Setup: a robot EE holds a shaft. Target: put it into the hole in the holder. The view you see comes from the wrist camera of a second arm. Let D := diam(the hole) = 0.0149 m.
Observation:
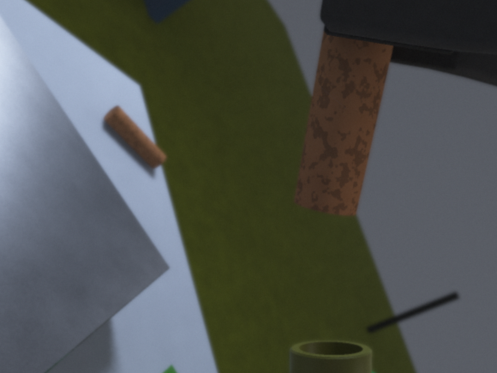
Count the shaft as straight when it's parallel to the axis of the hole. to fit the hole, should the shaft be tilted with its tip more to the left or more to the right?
right
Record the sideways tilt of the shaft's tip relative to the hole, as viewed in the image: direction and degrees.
Left, 10.4°
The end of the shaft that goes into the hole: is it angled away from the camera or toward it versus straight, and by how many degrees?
Away from the camera, 14.0°
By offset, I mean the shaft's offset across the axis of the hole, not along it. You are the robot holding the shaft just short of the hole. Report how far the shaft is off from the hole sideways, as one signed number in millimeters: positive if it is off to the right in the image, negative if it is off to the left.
-1.9 mm
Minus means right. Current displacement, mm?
1.9 mm
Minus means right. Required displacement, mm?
-1.9 mm
